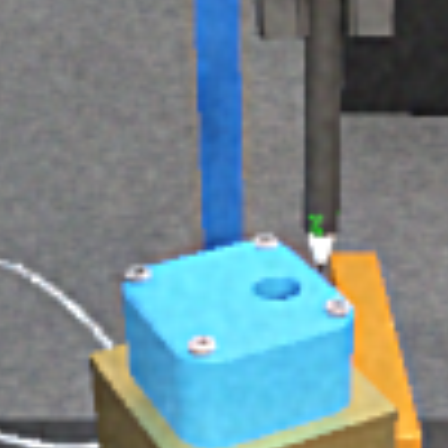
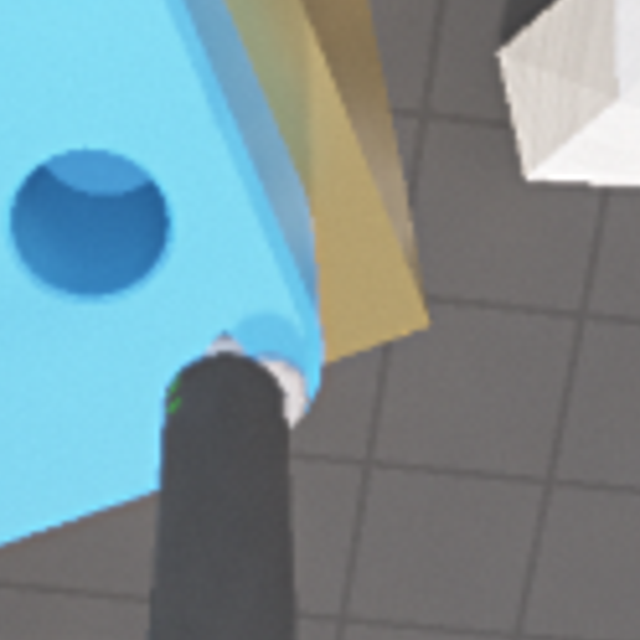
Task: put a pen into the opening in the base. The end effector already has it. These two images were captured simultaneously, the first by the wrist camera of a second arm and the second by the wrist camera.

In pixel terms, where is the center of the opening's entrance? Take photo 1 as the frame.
(276, 286)
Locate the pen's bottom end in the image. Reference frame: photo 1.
(320, 270)
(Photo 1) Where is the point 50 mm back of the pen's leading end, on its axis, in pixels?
(322, 75)
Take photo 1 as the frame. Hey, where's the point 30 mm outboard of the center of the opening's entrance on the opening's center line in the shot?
(275, 175)
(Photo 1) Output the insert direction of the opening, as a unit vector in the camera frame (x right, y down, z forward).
[0.01, 0.80, 0.60]
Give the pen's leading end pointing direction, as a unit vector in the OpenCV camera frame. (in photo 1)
[0.01, 0.80, 0.60]
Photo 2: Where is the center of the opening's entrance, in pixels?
(89, 225)
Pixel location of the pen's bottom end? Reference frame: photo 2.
(225, 336)
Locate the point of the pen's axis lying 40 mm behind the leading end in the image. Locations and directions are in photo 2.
(222, 636)
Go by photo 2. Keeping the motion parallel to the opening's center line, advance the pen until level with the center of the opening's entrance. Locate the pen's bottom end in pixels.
(225, 297)
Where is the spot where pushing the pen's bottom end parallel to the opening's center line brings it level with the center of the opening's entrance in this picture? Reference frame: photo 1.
(320, 296)
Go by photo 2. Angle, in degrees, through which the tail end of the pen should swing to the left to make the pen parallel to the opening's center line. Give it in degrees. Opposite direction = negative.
0.0
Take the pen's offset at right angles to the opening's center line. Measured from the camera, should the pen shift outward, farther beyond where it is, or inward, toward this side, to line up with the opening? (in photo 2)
Inward
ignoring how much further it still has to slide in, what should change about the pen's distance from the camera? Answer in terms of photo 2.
make it closer
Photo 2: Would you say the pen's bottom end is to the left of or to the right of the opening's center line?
right
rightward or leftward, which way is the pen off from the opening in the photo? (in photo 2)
rightward
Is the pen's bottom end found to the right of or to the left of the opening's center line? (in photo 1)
right
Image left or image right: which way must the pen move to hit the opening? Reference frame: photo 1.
Image left
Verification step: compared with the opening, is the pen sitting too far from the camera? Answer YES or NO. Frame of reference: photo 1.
NO
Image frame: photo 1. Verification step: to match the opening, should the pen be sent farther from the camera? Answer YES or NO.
YES
